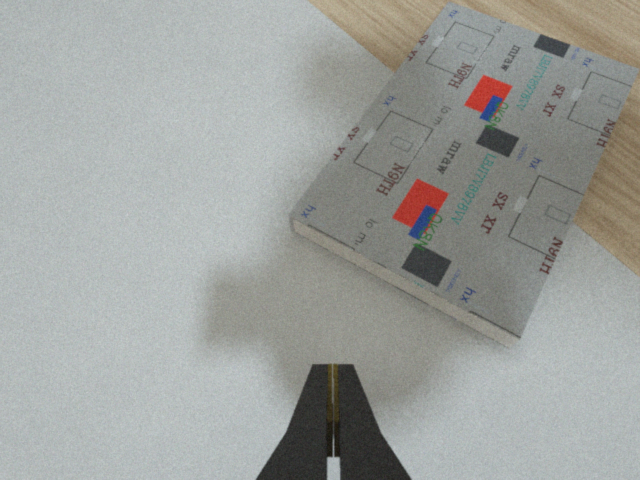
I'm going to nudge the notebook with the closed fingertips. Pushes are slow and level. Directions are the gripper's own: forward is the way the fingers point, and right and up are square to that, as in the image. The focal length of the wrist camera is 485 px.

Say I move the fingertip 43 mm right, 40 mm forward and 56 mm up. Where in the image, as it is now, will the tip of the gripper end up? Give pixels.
[448, 187]

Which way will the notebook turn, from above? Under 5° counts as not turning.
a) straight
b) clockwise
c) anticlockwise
a

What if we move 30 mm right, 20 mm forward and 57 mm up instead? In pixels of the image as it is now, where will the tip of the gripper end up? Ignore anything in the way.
[424, 184]
